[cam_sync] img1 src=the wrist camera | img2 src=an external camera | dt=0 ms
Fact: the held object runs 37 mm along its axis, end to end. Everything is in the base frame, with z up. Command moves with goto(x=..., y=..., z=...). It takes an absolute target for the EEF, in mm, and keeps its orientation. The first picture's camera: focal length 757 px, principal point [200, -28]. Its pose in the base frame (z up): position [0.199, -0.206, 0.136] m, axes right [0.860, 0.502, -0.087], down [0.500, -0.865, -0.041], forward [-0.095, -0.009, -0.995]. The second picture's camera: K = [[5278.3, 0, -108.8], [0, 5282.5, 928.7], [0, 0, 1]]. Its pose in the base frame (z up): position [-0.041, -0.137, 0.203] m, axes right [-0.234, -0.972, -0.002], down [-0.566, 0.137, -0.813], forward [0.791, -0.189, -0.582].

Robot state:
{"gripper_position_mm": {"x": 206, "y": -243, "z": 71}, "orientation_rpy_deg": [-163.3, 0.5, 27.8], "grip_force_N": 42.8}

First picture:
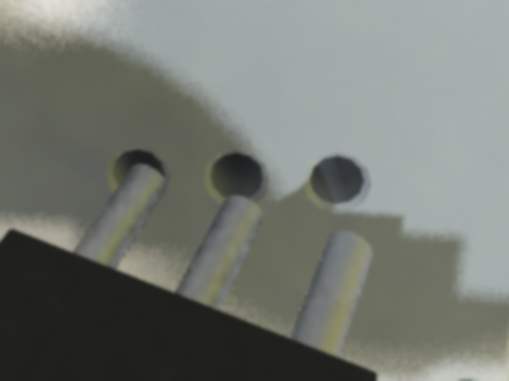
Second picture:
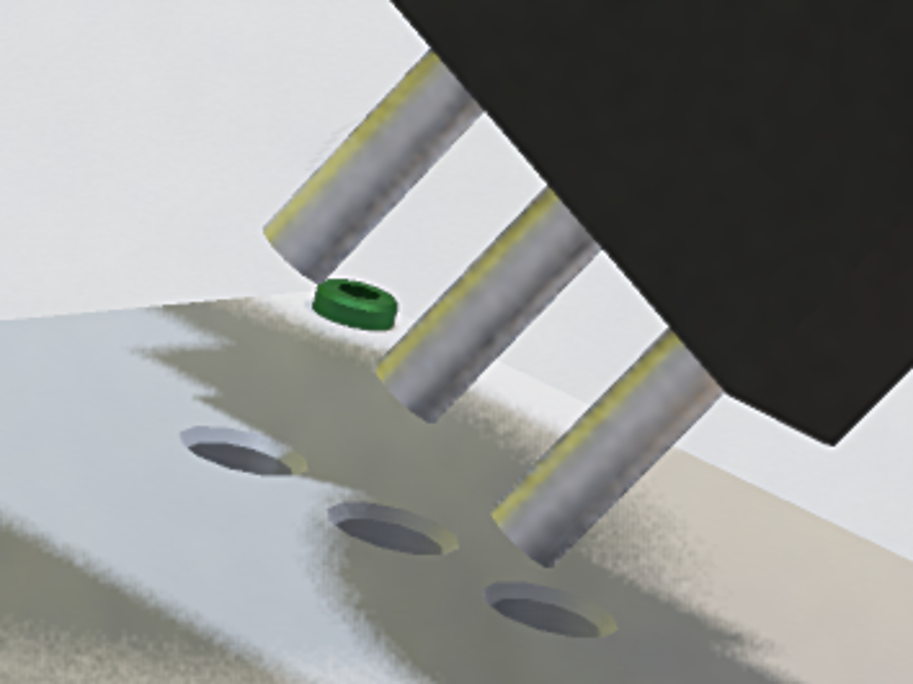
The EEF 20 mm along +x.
goto(x=226, y=-243, z=71)
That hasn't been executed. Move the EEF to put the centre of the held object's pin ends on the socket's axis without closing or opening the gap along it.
goto(x=205, y=-244, z=71)
